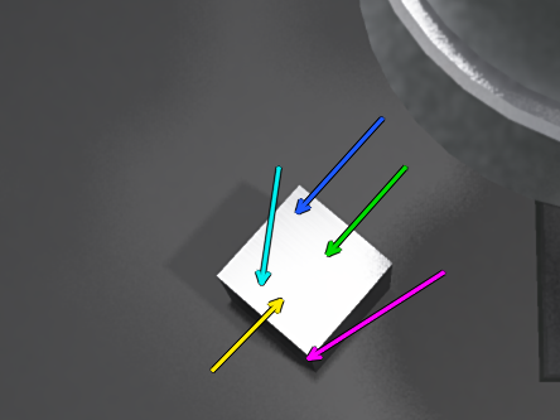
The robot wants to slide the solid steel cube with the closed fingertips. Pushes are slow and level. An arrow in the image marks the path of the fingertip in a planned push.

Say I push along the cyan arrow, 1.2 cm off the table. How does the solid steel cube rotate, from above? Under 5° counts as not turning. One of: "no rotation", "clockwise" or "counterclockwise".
counterclockwise
